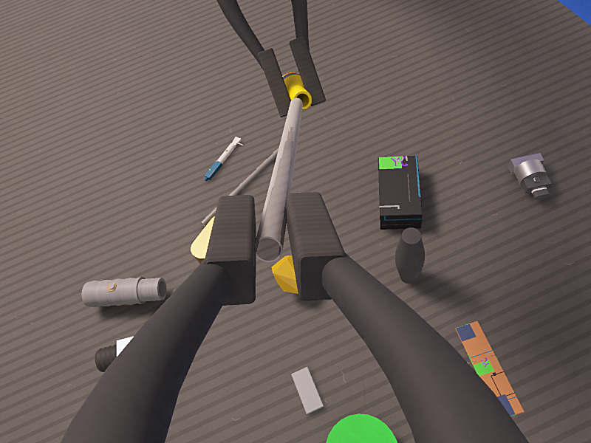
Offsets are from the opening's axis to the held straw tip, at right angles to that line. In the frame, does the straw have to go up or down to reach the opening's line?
It has to go up in the frame.
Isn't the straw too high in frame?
No
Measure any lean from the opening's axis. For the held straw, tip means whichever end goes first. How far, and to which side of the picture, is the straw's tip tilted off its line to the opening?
6.8° to the right
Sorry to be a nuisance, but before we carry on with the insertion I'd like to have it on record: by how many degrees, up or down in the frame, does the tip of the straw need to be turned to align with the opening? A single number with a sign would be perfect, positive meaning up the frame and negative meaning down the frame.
-4.7°
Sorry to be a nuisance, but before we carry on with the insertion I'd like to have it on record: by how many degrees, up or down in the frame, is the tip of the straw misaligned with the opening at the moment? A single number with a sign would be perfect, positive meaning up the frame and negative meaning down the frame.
+4.7°
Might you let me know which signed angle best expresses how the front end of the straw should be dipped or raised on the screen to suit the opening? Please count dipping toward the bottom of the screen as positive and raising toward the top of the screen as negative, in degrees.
+4.7°
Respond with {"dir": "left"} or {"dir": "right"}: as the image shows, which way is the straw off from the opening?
{"dir": "left"}
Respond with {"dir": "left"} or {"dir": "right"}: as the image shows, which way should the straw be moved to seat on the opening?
{"dir": "right"}
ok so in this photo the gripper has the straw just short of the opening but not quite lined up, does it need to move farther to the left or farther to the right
farther to the right
